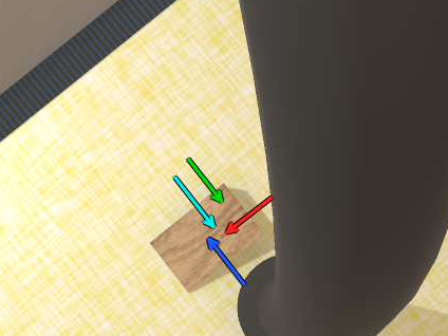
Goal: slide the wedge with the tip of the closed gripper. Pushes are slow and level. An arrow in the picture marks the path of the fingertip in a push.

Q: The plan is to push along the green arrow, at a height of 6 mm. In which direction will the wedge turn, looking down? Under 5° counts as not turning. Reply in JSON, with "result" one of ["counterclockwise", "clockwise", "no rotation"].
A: {"result": "clockwise"}
